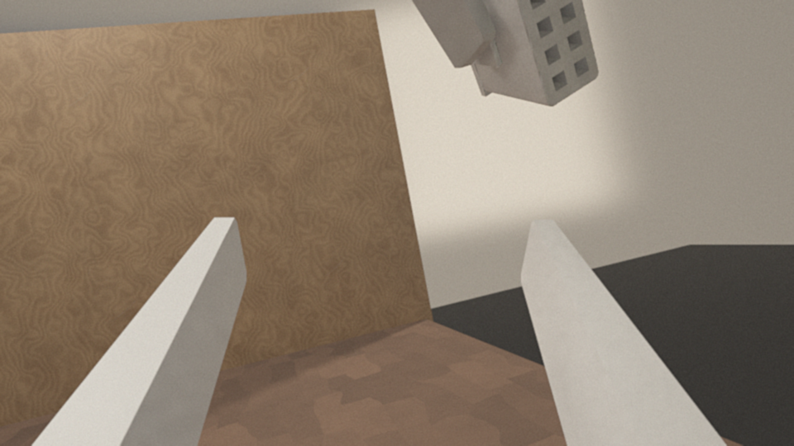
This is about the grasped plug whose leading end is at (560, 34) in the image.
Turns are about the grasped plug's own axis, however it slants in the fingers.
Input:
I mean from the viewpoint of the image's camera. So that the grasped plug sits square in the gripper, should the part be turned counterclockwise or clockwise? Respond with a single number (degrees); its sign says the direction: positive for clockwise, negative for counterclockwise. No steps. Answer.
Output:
14
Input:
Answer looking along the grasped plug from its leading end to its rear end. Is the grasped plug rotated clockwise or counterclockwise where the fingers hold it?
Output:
Counterclockwise
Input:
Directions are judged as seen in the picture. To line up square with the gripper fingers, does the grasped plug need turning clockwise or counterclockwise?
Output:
Clockwise
